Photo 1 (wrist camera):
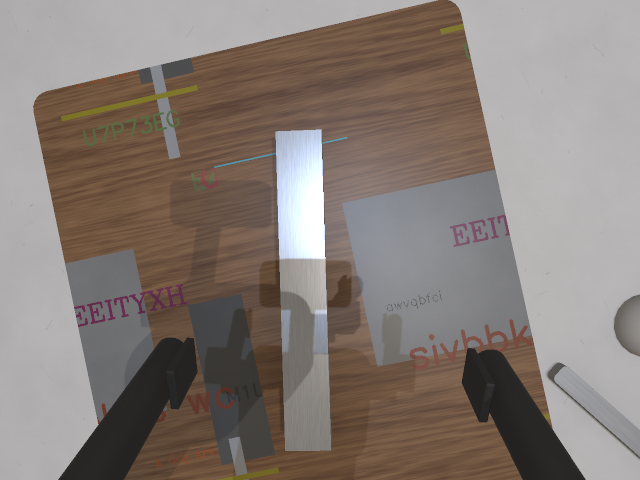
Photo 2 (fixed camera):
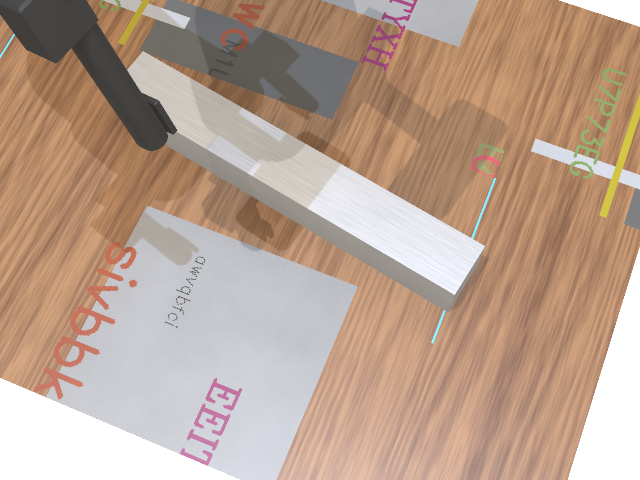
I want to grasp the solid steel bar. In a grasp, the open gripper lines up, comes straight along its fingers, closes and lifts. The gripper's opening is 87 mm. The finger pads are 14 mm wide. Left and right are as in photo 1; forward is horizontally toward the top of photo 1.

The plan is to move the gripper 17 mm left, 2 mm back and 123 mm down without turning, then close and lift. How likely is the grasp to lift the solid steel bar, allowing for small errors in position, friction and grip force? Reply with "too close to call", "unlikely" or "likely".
too close to call
